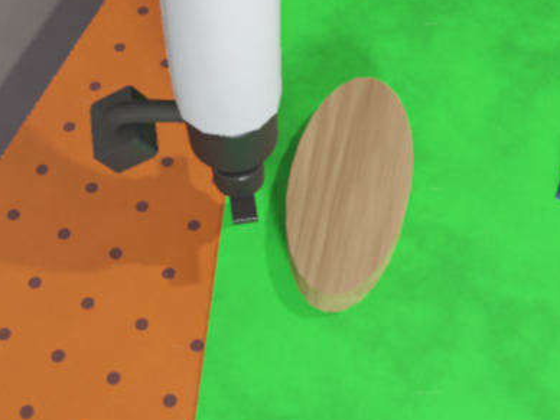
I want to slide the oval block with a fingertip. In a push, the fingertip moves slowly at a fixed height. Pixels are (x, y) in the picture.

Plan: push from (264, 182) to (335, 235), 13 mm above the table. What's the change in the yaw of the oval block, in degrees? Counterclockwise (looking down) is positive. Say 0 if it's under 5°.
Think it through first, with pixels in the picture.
In the picture, it goes mostly right.
The center of mass is at (349, 190).
The push's line passes below the center of mass.
Pushing right, below the center of mass, turns it counterclockwise.
Answer: 31
